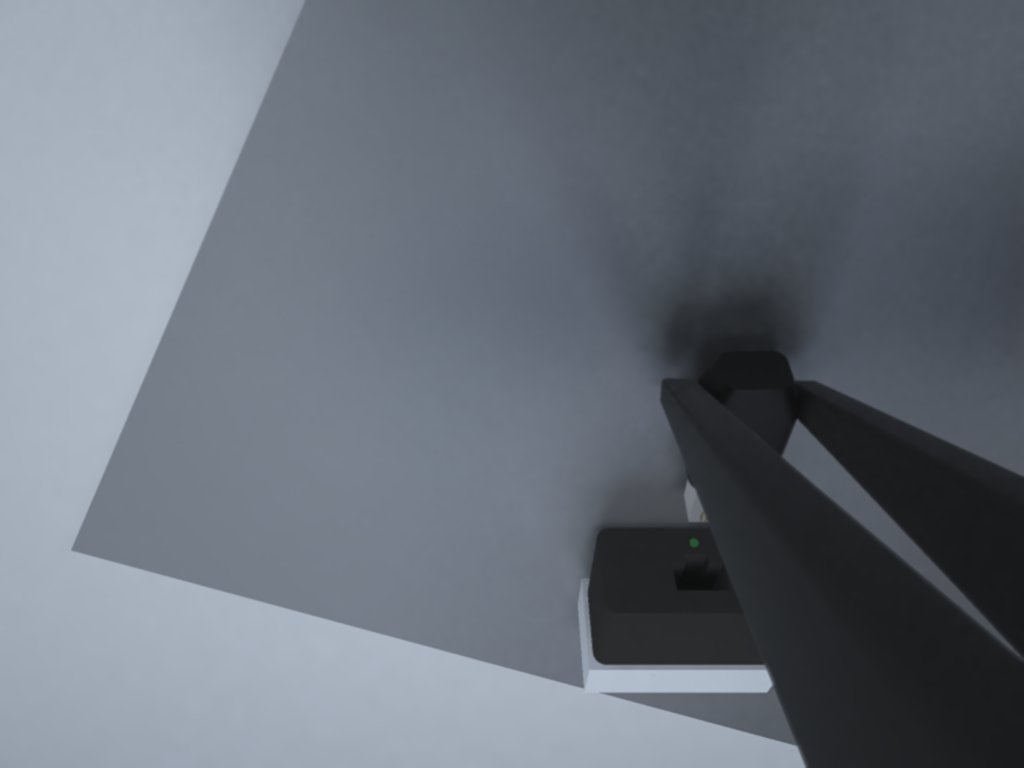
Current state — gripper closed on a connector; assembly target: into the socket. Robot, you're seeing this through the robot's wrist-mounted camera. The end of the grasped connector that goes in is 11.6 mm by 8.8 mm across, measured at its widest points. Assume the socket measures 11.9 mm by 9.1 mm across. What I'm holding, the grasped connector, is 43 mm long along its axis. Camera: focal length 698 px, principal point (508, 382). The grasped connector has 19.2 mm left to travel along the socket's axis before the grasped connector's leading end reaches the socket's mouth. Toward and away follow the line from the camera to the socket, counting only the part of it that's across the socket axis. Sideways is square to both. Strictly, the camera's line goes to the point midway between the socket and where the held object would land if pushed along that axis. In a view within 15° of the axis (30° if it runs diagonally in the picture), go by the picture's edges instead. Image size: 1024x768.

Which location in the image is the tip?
(714, 508)

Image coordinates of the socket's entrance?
(700, 576)

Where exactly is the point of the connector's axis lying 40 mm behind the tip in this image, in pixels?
(751, 382)

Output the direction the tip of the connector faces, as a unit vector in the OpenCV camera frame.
[0.06, 0.67, 0.74]

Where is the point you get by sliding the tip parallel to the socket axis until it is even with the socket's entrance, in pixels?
(696, 555)

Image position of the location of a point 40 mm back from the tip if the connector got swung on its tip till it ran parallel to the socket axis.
(764, 375)

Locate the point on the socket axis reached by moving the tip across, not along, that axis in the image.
(719, 529)

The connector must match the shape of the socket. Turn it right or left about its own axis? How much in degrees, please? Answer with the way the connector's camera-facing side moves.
Right, 1 deg

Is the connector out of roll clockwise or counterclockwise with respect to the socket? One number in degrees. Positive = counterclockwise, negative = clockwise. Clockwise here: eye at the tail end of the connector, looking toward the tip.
-1

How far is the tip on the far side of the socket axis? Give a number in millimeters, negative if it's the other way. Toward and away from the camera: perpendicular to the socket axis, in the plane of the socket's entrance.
4.5

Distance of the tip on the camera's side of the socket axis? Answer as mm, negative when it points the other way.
-4.5

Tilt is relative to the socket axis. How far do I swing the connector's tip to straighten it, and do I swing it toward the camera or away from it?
3°, toward the camera

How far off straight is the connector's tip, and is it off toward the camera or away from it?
3°, away from the camera
